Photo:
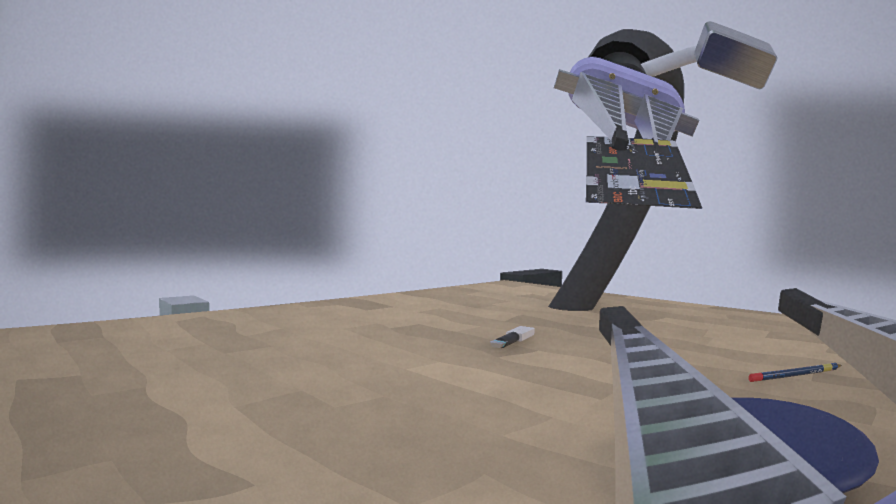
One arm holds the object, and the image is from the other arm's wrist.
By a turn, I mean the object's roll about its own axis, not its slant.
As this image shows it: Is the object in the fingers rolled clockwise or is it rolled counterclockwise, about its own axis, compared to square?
counterclockwise
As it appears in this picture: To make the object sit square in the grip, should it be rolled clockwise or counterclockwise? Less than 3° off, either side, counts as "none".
clockwise
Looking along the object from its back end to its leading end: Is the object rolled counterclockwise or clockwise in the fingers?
clockwise
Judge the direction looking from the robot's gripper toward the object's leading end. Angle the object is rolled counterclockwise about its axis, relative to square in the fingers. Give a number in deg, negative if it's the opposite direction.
-17
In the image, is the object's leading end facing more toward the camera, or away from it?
toward
